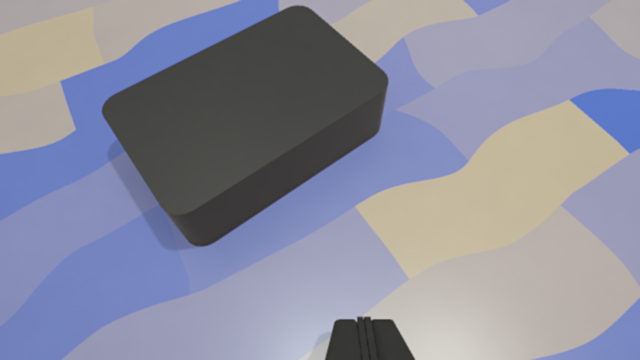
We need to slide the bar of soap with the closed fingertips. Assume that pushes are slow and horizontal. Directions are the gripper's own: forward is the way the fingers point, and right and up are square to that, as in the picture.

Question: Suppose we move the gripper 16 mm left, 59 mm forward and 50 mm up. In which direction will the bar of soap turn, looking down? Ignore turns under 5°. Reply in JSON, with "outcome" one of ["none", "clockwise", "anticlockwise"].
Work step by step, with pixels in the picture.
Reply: The push goes from (363, 332) to (305, 106).
In the picture, it goes mostly up.
The center of mass is at (253, 116). Projected to the push's height, it's at (254, 121).
The push's line passes right of the center of mass.
Pushing up, right of the center of mass, turns it counterclockwise.
Answer: {"outcome": "anticlockwise"}
